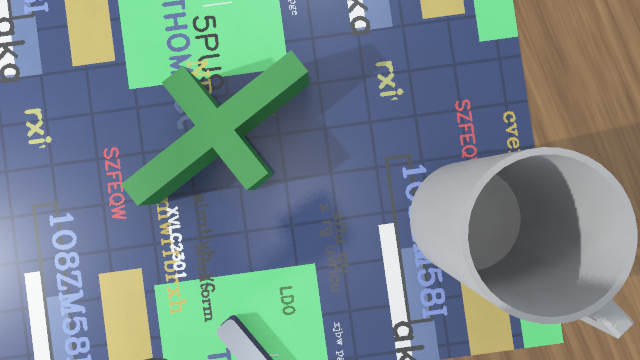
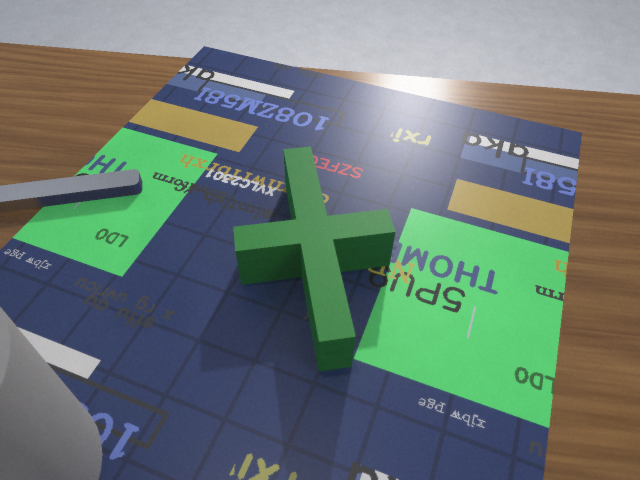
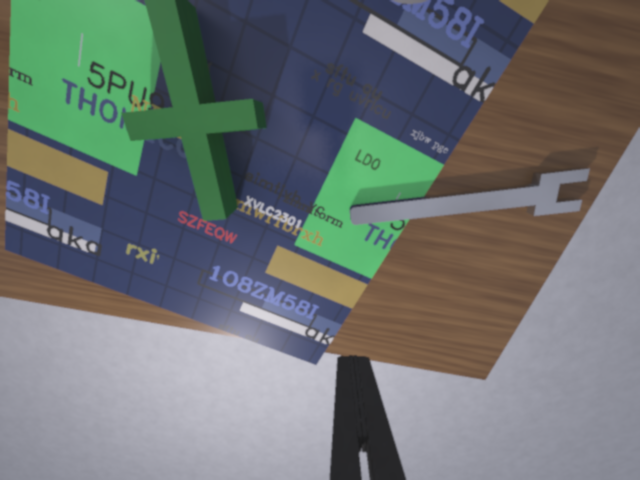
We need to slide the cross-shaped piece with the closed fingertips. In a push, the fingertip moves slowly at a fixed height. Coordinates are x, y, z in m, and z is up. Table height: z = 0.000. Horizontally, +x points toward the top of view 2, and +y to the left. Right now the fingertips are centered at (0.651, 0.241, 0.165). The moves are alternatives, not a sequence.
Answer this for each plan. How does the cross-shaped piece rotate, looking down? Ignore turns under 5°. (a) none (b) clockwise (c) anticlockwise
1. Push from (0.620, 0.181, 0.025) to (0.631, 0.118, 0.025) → b
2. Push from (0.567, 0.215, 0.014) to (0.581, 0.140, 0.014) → b
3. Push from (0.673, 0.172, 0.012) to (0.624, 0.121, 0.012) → b
